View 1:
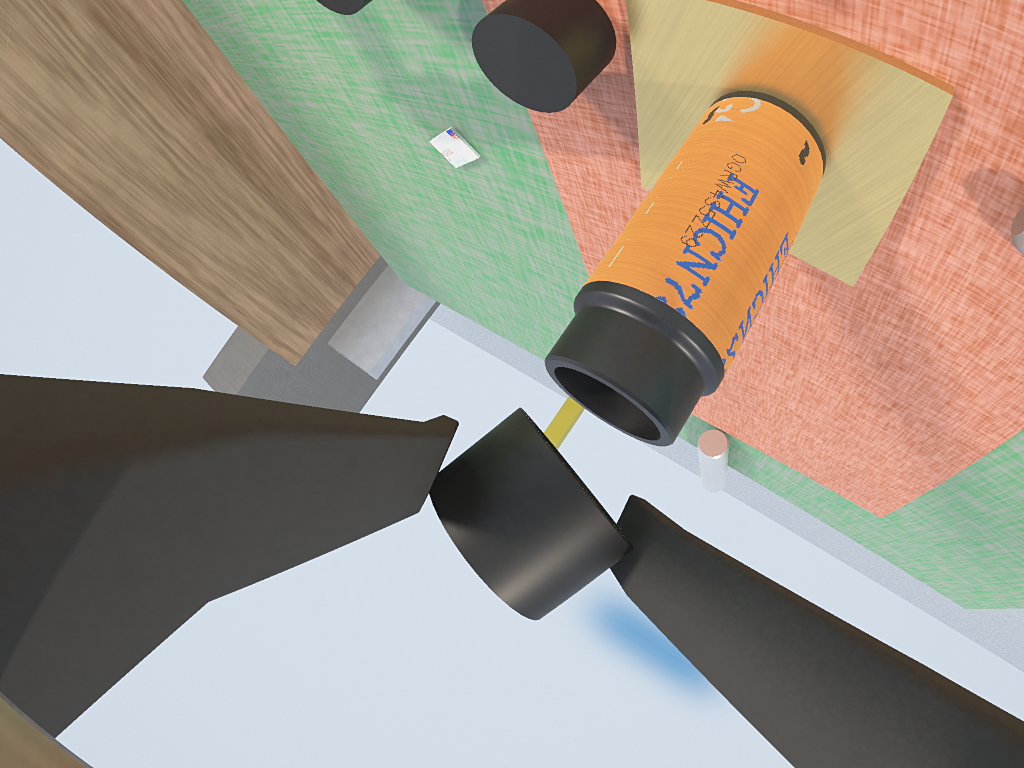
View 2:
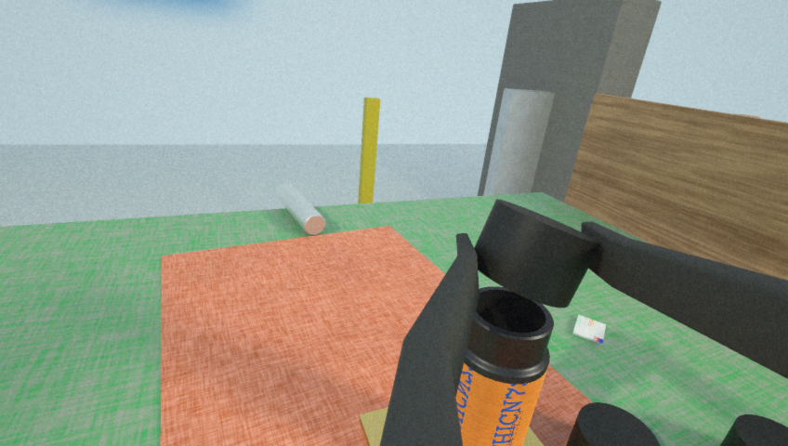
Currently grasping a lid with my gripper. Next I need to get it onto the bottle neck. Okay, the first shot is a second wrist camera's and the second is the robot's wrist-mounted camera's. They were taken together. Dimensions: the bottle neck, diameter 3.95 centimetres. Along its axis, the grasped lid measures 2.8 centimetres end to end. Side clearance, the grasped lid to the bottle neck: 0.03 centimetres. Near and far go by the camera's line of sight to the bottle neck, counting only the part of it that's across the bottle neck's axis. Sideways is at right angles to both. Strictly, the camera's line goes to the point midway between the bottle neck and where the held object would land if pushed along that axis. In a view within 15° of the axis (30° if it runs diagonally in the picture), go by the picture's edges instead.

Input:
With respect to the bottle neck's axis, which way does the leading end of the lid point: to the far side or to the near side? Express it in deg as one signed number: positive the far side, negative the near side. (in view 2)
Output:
-15
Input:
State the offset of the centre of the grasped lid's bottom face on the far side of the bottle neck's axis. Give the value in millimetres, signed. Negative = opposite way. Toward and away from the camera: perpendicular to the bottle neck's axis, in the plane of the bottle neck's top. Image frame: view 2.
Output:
-8
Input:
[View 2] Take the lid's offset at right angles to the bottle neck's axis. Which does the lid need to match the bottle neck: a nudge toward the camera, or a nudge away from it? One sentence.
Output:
It needs a nudge away from the camera.
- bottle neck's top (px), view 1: [606, 405]
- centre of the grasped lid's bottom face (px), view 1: [577, 477]
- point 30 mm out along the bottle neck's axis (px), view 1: [540, 503]
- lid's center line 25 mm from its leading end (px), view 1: [495, 541]
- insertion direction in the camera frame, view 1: [0.57, -0.80, 0.17]
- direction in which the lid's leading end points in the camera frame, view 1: [0.78, -0.63, -0.01]
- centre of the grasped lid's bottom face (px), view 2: [517, 279]
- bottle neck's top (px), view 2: [508, 309]
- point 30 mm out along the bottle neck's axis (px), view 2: [523, 251]
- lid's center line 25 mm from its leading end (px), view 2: [543, 225]
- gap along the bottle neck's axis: 20 mm
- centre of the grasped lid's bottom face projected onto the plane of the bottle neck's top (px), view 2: [507, 319]
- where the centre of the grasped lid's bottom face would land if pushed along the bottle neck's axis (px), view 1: [623, 407]
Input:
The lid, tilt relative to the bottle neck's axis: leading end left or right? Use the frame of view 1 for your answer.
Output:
right
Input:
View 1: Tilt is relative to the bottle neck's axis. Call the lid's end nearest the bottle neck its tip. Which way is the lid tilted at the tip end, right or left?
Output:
Right
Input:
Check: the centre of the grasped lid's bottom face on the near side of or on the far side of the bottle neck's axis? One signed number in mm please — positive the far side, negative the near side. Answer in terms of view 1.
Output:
-7
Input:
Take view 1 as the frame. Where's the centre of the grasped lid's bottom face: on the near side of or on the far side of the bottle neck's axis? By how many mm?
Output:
near side, 7 mm
